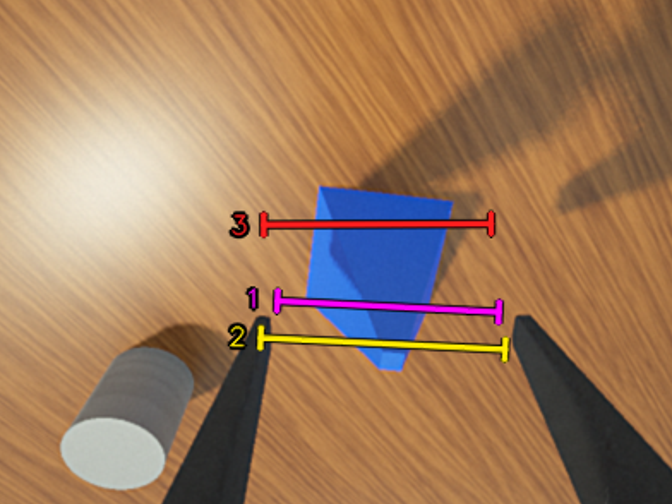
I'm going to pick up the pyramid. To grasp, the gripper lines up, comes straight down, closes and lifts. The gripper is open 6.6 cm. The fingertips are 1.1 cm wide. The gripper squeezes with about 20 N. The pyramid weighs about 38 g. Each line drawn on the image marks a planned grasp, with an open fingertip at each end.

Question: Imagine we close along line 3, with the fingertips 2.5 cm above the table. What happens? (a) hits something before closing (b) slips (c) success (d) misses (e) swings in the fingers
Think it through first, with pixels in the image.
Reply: Open fingertips: [263, 224] and [491, 223]
Way in: clear.
Between the pads: nothing. They close 0.7 cm to the side of it.
Answer: d
